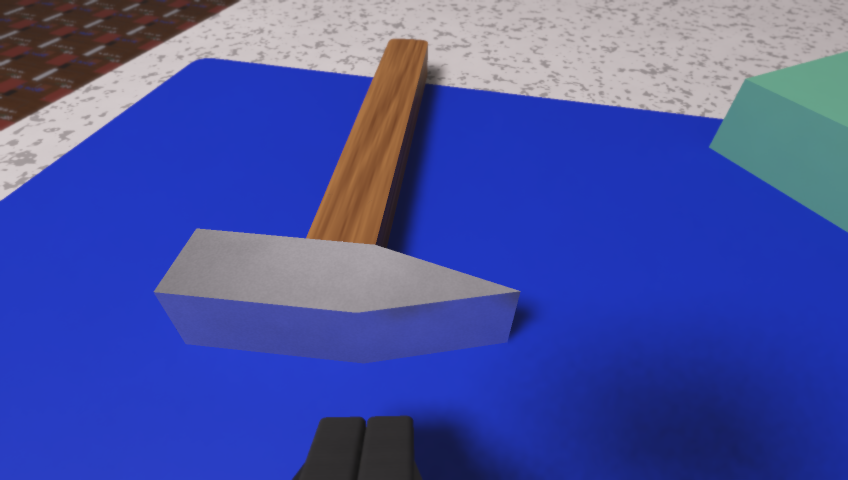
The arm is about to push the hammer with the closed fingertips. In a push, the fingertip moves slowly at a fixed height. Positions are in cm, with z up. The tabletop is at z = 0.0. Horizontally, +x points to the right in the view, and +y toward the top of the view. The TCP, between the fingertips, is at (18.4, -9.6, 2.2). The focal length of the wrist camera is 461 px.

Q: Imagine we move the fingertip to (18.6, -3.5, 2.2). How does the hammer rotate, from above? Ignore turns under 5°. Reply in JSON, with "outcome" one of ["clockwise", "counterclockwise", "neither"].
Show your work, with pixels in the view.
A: The push goes from (367, 443) to (387, 253).
In the view, it goes mostly up.
The center of mass is at (327, 273). Projected to the push's height, it's at (323, 255).
The push's line passes right of the center of mass.
Pushing up, right of the center of mass, turns it counterclockwise.
Answer: {"outcome": "counterclockwise"}
